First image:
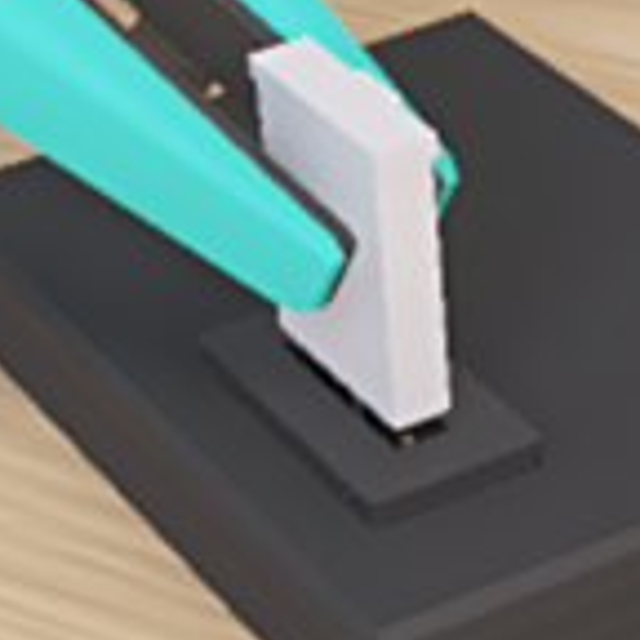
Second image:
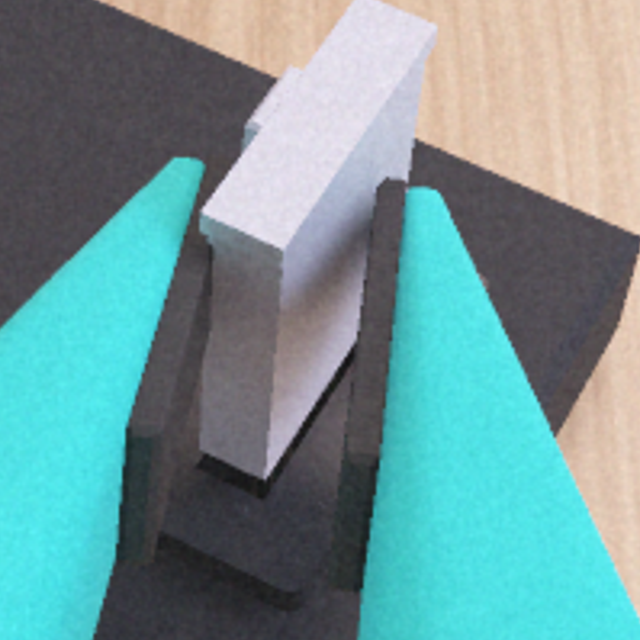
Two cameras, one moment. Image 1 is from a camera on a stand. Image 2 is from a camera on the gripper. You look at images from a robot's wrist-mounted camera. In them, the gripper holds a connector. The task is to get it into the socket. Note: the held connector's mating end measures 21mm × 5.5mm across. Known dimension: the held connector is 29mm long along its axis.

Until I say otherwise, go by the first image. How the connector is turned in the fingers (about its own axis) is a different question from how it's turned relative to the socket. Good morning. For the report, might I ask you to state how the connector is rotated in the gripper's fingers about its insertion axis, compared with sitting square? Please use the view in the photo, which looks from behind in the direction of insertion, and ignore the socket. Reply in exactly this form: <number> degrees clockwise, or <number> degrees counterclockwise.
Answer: 21 degrees clockwise
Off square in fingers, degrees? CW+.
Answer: +21°
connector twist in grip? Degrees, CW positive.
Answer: +21°
